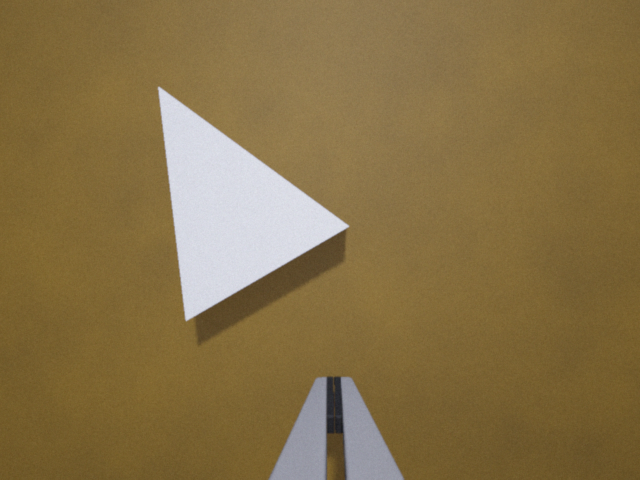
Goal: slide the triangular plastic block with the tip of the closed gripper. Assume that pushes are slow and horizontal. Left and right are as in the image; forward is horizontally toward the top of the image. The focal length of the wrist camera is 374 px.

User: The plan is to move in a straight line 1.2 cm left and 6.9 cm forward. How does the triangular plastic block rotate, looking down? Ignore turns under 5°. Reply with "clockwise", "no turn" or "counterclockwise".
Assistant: counterclockwise
